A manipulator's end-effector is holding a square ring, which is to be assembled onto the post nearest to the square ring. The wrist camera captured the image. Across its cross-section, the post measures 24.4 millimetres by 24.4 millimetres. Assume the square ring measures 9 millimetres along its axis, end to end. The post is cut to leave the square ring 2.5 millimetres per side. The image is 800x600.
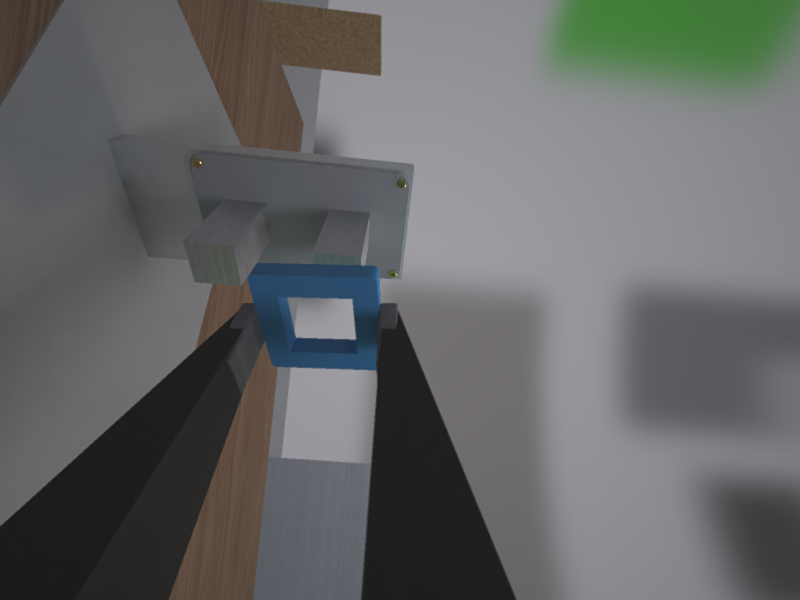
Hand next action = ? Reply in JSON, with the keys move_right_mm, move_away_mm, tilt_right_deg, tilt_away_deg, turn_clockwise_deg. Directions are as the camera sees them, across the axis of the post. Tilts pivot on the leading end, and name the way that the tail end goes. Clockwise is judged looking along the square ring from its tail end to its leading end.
{"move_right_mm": 0.9, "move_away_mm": 3.9, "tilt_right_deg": 2, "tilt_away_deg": 0, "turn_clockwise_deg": 6}
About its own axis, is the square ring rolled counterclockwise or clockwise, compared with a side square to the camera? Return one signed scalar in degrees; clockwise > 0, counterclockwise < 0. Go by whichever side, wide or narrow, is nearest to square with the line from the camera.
-21.2
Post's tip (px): [336, 275]
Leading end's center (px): [324, 313]
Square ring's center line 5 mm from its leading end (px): [321, 320]
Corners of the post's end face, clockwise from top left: [312, 252], [361, 257], [359, 296], [314, 292]
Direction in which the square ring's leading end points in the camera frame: [0.05, -0.59, 0.81]
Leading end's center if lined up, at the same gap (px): [324, 320]
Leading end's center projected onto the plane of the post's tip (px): [336, 269]
